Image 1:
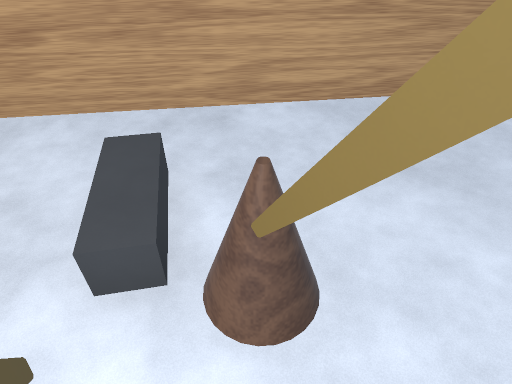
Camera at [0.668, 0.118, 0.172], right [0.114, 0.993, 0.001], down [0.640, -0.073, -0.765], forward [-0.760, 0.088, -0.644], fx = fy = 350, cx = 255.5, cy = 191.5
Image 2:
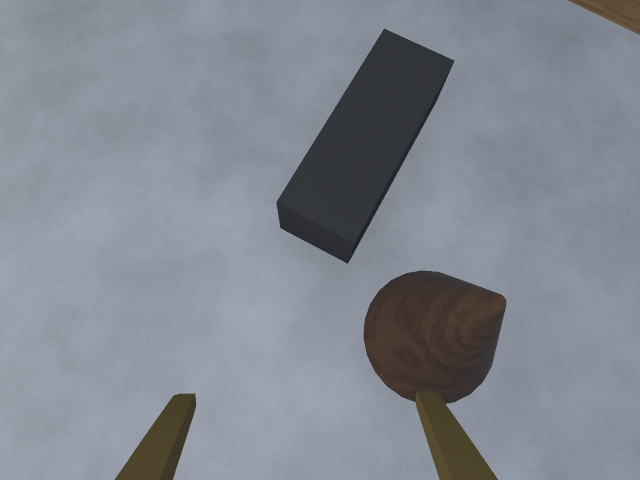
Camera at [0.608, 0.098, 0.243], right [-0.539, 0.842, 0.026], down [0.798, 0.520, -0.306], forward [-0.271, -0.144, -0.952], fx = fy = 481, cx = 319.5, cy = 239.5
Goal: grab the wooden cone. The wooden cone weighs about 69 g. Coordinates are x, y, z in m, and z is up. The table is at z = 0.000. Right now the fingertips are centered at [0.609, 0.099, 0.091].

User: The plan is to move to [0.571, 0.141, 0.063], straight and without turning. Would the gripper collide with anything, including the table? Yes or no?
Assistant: No
